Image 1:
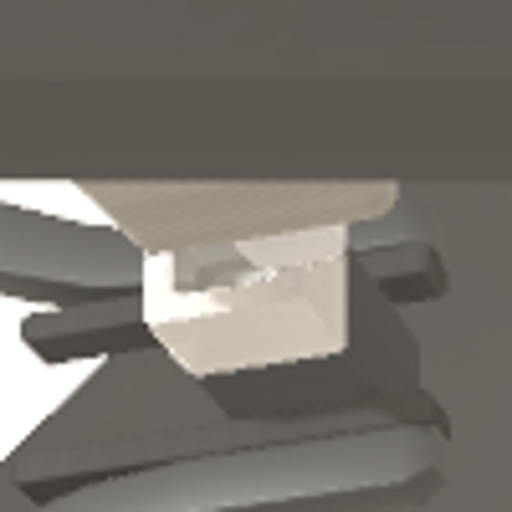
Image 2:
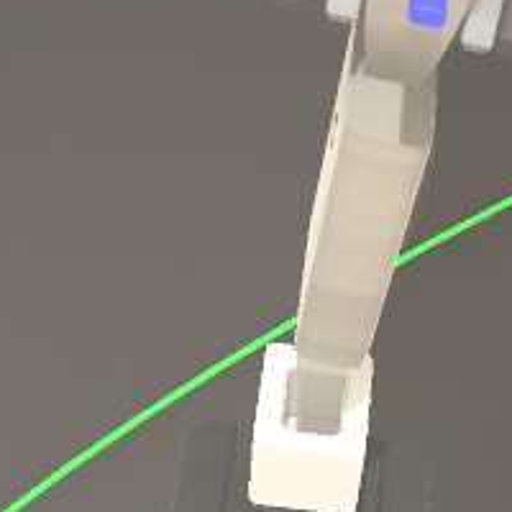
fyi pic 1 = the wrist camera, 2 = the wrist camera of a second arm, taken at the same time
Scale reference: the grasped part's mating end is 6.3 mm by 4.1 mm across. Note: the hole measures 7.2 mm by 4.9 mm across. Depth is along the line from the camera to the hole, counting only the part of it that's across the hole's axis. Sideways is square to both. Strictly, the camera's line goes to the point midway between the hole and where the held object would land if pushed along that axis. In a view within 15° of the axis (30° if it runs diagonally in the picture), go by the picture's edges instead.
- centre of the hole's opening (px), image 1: (223, 251)
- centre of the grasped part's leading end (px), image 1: (300, 237)
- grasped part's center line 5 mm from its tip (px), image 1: (274, 206)
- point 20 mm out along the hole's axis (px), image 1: (98, 95)
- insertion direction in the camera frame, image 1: [0.40, 0.45, 0.80]
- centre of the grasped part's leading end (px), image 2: (322, 346)
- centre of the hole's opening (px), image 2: (314, 398)
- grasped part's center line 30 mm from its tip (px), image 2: (401, 35)
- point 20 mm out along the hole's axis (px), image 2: (337, 207)
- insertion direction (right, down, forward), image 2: [-0.10, 0.58, 0.81]
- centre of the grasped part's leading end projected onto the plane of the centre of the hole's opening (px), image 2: (322, 349)
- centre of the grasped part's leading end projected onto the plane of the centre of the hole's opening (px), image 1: (302, 239)

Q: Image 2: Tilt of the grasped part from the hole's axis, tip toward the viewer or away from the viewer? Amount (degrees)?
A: toward, 1°

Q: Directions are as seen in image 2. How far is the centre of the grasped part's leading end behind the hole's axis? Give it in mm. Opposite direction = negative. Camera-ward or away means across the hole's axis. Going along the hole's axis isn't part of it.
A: 5

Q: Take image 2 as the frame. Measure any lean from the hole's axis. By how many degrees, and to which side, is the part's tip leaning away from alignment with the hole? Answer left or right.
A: 5 degrees, left

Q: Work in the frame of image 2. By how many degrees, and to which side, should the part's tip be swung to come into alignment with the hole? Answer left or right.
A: 5 degrees, right
